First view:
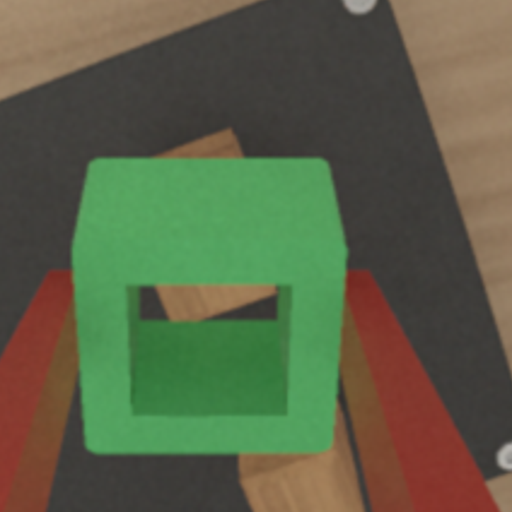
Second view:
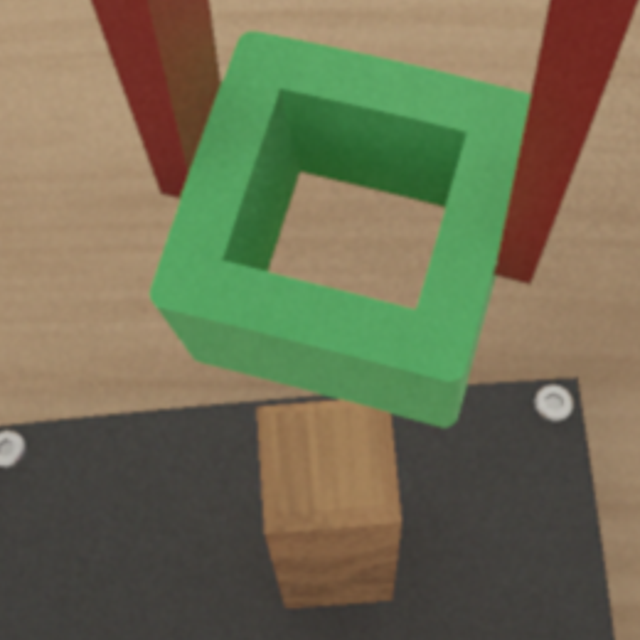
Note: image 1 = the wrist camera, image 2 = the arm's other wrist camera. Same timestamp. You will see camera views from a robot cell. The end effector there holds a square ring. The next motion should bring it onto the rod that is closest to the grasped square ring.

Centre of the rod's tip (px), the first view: (205, 267)
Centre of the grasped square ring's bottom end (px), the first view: (208, 261)
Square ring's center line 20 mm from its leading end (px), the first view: (209, 347)
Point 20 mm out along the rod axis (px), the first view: (205, 316)
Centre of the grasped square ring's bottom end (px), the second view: (357, 266)
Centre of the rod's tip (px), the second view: (327, 458)
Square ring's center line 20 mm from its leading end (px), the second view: (346, 198)
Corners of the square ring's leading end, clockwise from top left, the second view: (266, 118), (523, 180), (453, 430), (186, 360)
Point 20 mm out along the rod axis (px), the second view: (323, 400)
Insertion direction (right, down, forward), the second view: [0.00, 0.24, 0.97]
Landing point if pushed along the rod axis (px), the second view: (357, 376)
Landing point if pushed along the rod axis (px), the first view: (208, 193)
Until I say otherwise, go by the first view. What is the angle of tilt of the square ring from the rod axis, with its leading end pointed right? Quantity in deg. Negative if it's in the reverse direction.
0
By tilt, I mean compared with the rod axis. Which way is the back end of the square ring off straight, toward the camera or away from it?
Away from the camera, by 10°.
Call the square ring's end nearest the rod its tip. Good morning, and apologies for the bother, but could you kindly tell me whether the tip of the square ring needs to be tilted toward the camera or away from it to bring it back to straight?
Away
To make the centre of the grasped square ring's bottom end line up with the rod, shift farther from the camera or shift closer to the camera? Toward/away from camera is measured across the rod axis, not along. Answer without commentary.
Farther
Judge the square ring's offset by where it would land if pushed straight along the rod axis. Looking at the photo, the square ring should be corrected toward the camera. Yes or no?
No
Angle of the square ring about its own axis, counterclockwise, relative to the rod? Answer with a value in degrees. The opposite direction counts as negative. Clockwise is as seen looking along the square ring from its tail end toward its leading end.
-21
